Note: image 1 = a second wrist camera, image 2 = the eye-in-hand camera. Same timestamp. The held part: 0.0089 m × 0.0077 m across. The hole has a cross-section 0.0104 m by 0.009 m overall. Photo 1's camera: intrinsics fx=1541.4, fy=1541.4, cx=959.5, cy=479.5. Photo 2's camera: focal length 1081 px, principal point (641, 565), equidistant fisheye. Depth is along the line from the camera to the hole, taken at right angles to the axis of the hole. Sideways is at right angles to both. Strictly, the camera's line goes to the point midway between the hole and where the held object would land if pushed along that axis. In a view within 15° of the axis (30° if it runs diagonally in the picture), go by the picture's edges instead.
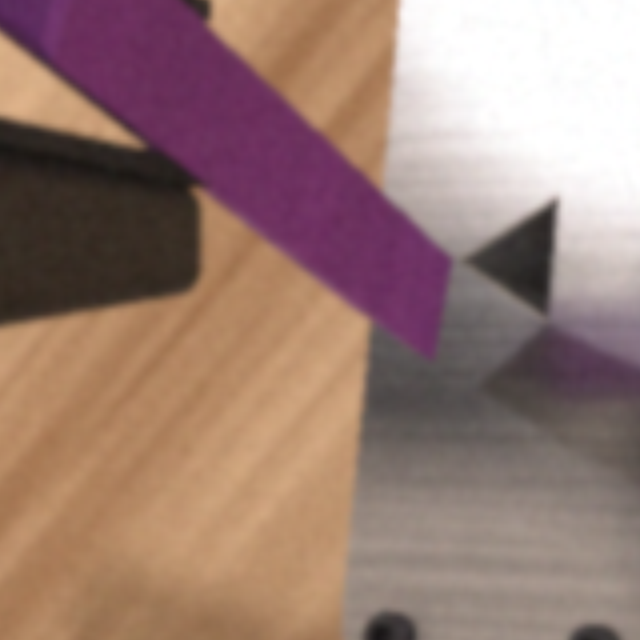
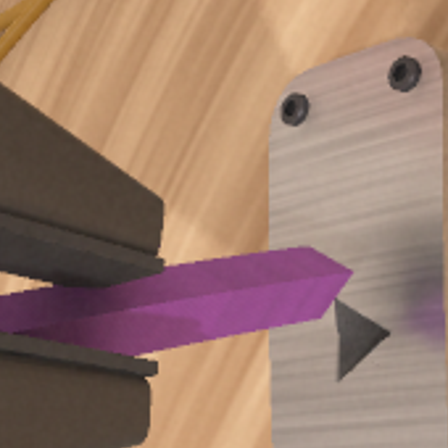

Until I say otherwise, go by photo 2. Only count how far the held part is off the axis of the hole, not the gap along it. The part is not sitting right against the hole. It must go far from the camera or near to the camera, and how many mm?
Far from the camera, by 2.5 mm.
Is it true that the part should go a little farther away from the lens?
Yes
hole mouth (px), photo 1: (521, 258)
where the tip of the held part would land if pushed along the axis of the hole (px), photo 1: (475, 332)
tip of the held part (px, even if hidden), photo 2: (331, 278)
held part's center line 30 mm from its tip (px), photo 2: (102, 317)
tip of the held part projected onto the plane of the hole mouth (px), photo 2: (375, 284)
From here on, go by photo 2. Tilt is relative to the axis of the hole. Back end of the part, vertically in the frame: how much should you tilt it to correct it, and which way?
12°, up
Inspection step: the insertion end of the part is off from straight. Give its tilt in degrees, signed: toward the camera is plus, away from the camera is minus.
6°
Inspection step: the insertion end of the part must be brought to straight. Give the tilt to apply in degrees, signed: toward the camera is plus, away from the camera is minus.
-6°
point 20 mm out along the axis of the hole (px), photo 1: (361, 189)
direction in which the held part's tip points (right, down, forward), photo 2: [0.58, -0.29, 0.76]
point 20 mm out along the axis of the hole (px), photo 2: (231, 329)
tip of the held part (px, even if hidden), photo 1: (416, 312)
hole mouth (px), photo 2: (354, 337)
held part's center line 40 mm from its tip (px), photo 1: (71, 24)
